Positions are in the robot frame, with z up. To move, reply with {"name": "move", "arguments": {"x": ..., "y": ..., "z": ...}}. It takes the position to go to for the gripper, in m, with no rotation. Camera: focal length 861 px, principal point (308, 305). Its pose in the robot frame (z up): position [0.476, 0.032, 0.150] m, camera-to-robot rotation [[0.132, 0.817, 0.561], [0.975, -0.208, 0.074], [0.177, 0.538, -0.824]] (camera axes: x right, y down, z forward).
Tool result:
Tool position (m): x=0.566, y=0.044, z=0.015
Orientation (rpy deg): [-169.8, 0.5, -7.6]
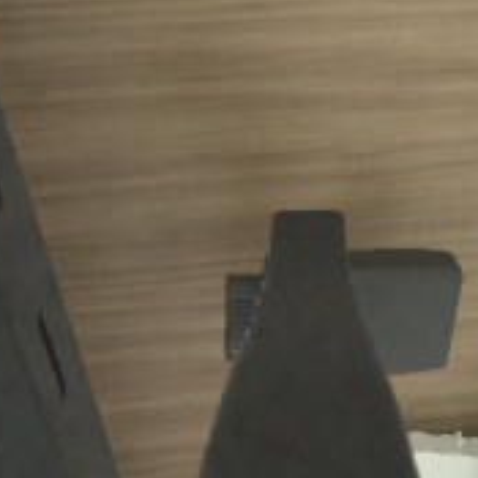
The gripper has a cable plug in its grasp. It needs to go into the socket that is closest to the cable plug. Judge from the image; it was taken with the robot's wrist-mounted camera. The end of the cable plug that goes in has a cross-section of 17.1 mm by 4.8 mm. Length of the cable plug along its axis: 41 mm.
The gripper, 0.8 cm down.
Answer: {"name": "move", "arguments": {"x": 0.566, "y": 0.044, "z": 0.007}}
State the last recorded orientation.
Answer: [-169.8, 0.5, -7.6]
